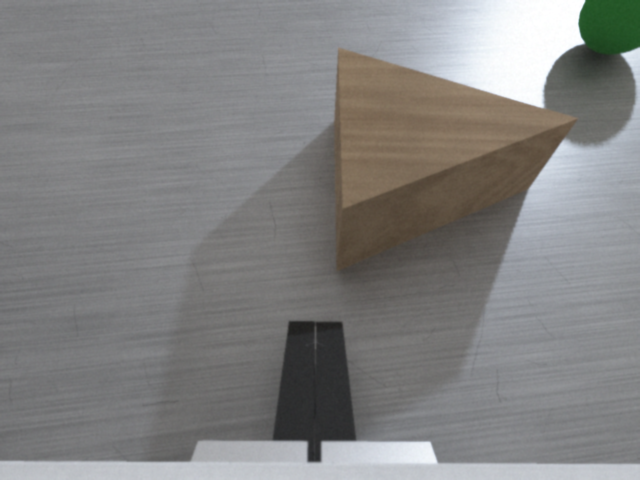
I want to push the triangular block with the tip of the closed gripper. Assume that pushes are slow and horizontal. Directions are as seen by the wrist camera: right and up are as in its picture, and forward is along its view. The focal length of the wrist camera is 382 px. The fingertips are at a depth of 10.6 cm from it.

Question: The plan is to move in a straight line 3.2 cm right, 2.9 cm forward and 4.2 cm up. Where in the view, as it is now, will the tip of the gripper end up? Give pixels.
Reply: (408, 200)

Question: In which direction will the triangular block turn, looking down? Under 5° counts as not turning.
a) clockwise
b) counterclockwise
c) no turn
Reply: a
